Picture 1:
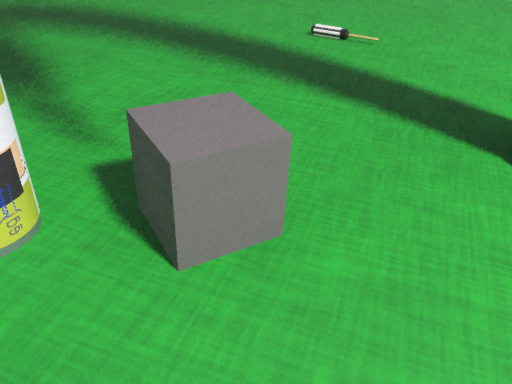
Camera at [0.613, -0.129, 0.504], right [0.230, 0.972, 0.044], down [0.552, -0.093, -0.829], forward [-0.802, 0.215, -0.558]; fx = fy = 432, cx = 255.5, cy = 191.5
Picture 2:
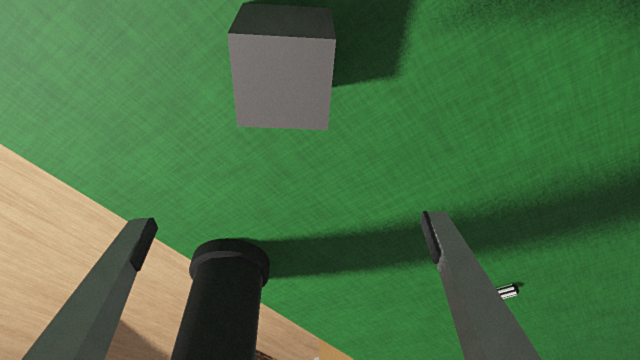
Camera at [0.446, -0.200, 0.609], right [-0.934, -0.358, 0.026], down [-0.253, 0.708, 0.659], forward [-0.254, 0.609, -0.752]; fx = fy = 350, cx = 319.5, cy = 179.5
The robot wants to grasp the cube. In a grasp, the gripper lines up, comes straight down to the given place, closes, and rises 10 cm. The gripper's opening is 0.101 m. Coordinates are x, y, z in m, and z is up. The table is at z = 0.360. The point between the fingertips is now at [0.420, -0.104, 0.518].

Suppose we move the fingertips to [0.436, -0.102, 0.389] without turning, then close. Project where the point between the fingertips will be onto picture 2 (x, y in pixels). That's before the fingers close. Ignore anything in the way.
[272, 67]

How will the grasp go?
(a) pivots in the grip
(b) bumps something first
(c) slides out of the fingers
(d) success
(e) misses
d
